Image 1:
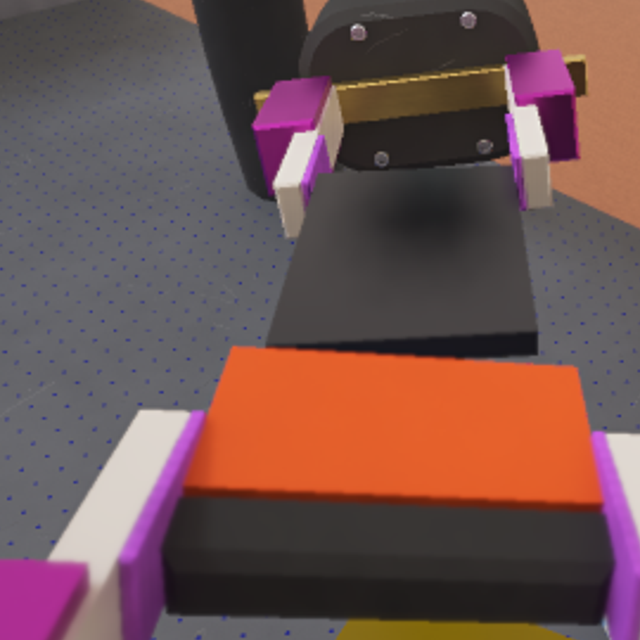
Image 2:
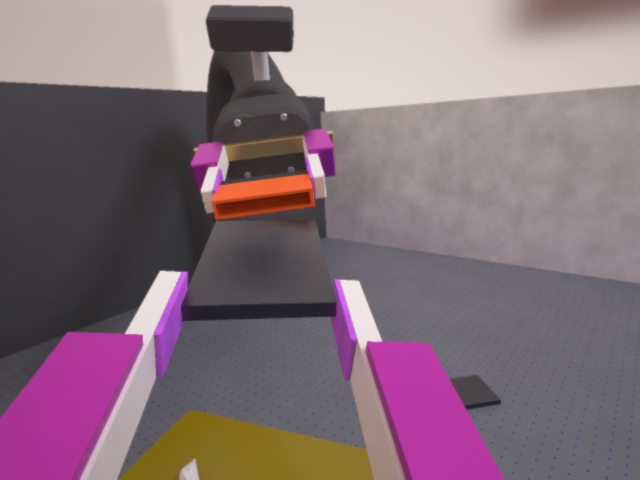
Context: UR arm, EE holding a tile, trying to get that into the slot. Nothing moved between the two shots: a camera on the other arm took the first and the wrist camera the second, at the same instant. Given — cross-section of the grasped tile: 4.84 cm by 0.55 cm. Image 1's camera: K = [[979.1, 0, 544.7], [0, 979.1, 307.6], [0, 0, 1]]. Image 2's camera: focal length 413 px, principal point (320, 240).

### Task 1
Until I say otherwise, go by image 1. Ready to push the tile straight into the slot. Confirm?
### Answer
Not yet. Turn the tile 8° anticlockwise, as seen from its rear end. Shift the tile 0.9 mm to the right and 5.7 mm toward the viewer. Then slide it straight in.
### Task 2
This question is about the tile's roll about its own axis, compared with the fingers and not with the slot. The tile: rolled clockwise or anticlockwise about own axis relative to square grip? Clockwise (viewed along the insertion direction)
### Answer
anticlockwise
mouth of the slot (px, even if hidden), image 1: (406, 383)
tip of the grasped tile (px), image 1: (404, 350)
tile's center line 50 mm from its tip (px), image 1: (413, 230)
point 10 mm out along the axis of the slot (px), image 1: (409, 350)
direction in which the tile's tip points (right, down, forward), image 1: [0.08, 0.50, -0.86]
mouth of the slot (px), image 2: (263, 204)
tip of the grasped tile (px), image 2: (266, 225)
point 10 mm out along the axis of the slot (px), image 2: (263, 209)
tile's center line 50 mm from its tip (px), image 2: (263, 269)
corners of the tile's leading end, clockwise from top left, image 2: (216, 220), (315, 220), (315, 230), (216, 231)
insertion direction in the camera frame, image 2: [-0.10, -0.37, 0.92]
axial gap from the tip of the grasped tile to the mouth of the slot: 18.8 mm
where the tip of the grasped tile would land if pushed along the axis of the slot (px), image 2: (267, 214)
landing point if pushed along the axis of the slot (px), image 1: (399, 412)
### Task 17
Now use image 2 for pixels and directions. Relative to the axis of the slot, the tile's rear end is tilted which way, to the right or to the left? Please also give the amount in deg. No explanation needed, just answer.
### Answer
0°
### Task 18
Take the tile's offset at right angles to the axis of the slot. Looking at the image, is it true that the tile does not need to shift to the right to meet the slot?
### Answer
Yes
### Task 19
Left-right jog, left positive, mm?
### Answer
2.2 mm
